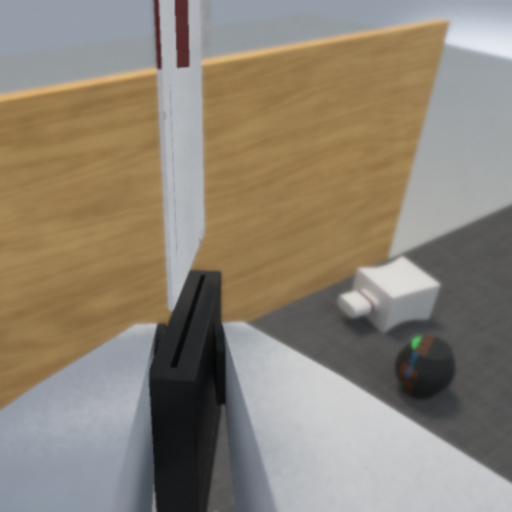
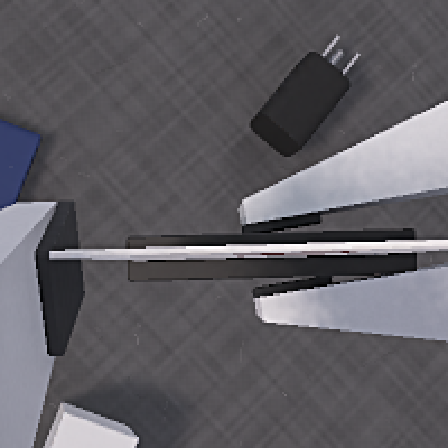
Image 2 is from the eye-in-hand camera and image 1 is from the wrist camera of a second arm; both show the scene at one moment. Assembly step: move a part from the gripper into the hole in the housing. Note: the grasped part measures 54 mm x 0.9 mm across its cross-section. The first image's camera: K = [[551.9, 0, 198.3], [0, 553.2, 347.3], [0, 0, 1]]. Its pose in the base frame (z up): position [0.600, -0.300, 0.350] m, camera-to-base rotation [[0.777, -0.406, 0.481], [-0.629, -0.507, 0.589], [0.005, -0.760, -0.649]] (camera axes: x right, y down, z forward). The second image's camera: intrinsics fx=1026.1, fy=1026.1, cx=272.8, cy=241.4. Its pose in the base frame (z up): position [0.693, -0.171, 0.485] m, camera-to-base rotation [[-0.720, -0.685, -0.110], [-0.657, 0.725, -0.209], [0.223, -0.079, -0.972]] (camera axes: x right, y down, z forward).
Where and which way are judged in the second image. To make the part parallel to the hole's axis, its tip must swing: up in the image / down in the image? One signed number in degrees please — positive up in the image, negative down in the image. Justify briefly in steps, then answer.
Tip at (271, 254)
50 mm back along its center line: (271, 251)
If it were straight, that would be at (271, 251)
The difference has a component of 0.0 px up in the image
At about 6.39 px/mm, that's 0.0 / 6.39 = 0.0 mm
Its tail end leans asin(0.0 / 50) = 0° that way
Answer: 0
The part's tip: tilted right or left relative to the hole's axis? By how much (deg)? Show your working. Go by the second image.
Tip at (271, 254)
50 mm back along its center line: (271, 251)
If it were straight, that would be at (271, 251)
The difference has a component of 0.0 px left
At about 6.39 px/mm, that's 0.0 / 6.39 = 0.0 mm
Its tail end leans asin(0.0 / 50) = 0° that way
Answer: 0°
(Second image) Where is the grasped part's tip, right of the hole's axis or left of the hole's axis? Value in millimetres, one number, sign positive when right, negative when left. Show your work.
Tip at (271, 254), hole at (271, 255)
Gap along the axis ≈ 12.1 mm
Pushed straight in, it lands at (271, 255)
Its miss has a component of 0.0 px right
Scale that way ≈ 4.61 px/mm
Offset = 0.0 / 4.61 = 0.0 mm
Answer: 0.0
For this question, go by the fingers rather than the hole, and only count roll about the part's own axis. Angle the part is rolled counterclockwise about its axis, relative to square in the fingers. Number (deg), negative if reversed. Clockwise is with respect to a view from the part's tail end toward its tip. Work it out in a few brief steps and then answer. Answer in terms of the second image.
Across its tip, its midline runs from (146, 258) to (396, 251)
Square in the fingers, that would run from (146, 258) to (396, 251)
So it's rolled about 0°
Answer: 0
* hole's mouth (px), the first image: (191, 312)
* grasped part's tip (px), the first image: (189, 265)
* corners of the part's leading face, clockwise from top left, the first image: (200, 234), (203, 234), (174, 308), (169, 308)
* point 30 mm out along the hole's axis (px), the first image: (187, 186)
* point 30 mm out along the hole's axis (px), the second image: (271, 253)
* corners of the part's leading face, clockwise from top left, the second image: (146, 255), (396, 249), (396, 253), (146, 260)
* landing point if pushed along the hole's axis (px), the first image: (191, 312)
